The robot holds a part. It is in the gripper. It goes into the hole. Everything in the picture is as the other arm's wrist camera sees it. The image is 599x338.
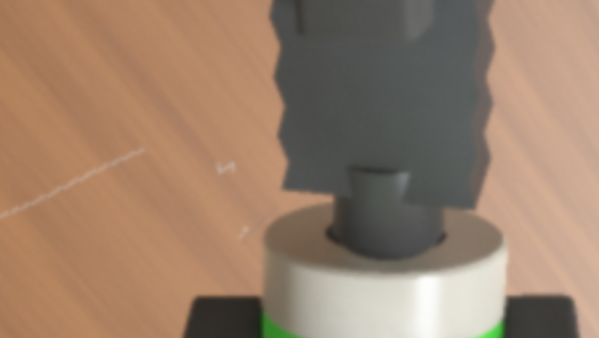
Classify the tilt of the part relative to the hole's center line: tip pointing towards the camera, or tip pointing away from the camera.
away
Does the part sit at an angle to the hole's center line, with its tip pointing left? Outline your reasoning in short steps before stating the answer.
Tip at (388, 231)
10 mm back along its center line: (387, 136)
If it were straight, that would be at (391, 125)
The difference has a component of 4.0 px left
At about 11.22 px/mm, that's 4.0 / 11.22 = 0.4 mm
Its tail end leans asin(0.4 / 10) = 2° that way, so its tip points right
Answer: no
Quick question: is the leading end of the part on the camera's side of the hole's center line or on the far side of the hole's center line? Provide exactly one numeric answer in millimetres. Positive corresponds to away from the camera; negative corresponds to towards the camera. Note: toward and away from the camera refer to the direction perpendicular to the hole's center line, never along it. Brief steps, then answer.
Tip at (388, 231), hole at (385, 233)
Gap along the axis ≈ 1.4 mm
Pushed straight in, it lands at (388, 246)
Its miss has a component of 12.6 px towards the camera
Scale that way ≈ 3.36 px/mm
Offset = 12.6 / 3.36 = 3.8 mm
Answer: -3.8
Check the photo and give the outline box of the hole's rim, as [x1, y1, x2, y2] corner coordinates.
[327, 215, 443, 252]
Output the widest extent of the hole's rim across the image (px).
116
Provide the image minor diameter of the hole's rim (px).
36
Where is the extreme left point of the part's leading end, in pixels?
(336, 231)
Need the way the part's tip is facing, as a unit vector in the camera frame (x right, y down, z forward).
[0.01, 0.81, 0.59]
